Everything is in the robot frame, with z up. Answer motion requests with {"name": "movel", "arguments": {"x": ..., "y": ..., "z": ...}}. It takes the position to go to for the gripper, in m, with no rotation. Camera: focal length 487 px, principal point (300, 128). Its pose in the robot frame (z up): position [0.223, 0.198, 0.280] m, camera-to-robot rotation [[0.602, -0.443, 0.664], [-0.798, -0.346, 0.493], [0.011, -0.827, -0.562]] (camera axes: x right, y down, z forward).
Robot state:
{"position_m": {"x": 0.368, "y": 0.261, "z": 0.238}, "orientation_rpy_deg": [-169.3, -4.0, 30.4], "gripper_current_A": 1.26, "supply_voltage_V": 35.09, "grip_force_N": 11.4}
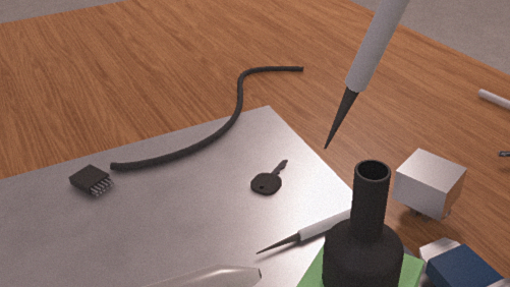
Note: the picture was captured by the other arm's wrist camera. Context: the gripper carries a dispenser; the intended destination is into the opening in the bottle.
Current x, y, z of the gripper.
{"x": 0.368, "y": 0.261, "z": 0.238}
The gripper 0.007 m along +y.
{"name": "movel", "arguments": {"x": 0.368, "y": 0.268, "z": 0.238}}
